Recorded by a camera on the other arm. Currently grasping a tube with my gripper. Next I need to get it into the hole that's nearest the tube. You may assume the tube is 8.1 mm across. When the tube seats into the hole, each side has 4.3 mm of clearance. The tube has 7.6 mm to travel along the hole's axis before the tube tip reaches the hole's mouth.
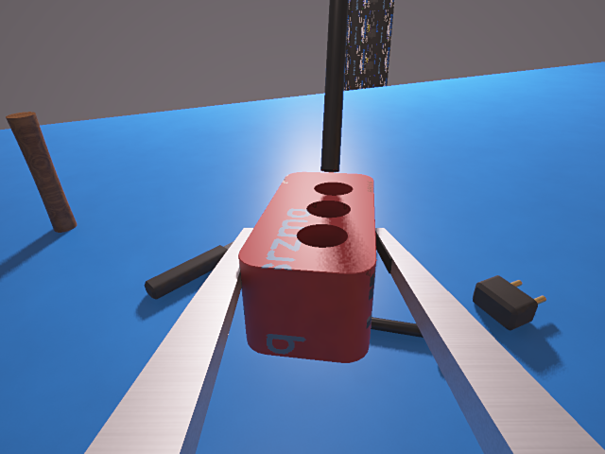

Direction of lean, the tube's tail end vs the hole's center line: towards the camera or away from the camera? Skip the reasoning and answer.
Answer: Away
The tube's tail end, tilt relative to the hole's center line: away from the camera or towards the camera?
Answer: Away
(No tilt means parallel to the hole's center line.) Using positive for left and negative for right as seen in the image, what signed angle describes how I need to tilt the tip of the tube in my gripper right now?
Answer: -1.7°
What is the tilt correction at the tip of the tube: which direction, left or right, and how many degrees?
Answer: Right, 1.7°
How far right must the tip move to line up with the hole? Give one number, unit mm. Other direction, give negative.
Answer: 2
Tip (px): [330, 170]
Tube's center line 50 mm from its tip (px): [336, 53]
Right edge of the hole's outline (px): [353, 188]
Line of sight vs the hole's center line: 69.9°
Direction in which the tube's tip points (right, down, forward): [-0.05, 1.00, -0.02]
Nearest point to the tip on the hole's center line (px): [333, 171]
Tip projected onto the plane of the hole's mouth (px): [329, 187]
